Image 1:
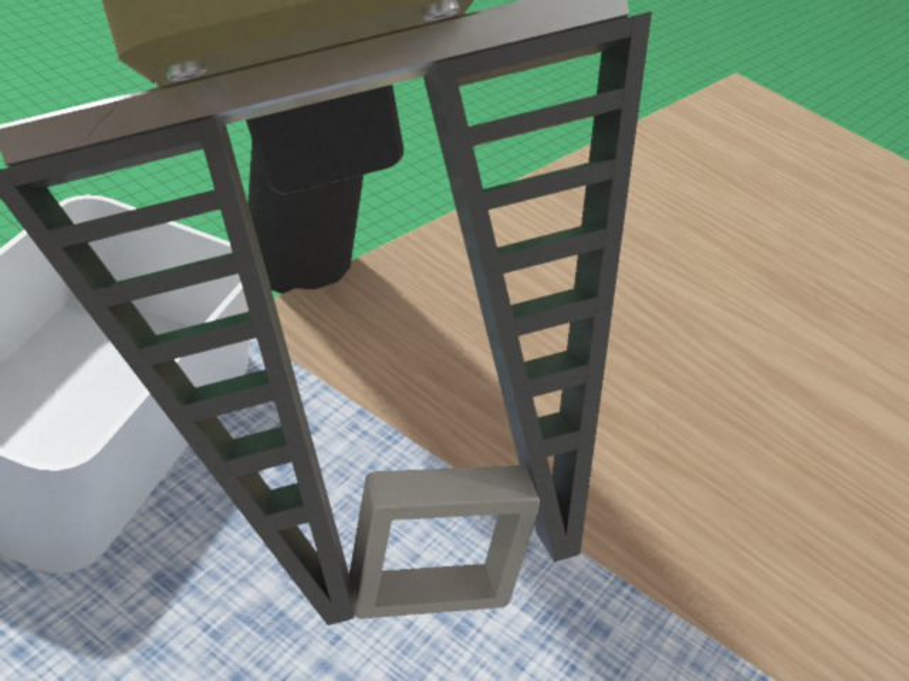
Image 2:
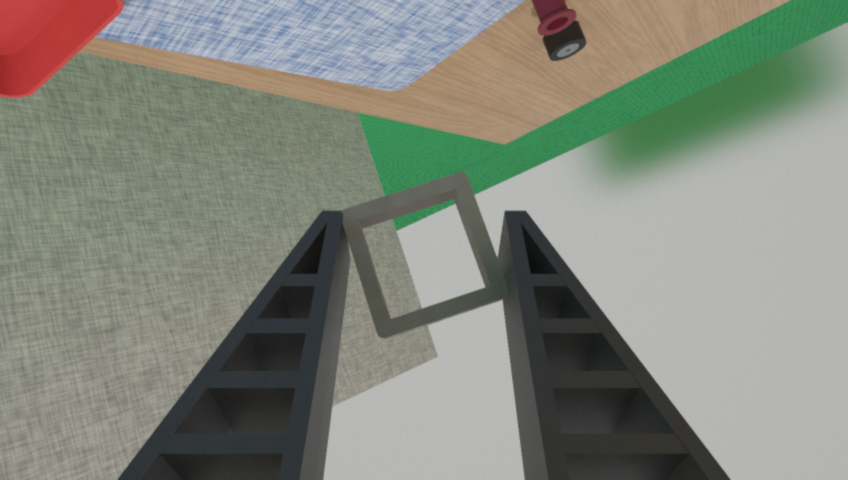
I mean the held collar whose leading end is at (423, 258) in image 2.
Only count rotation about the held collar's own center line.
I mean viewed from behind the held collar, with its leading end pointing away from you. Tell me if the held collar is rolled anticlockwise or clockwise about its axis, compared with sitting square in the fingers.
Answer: Anticlockwise
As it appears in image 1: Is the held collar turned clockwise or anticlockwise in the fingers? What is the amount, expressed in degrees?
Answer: Clockwise, 18°
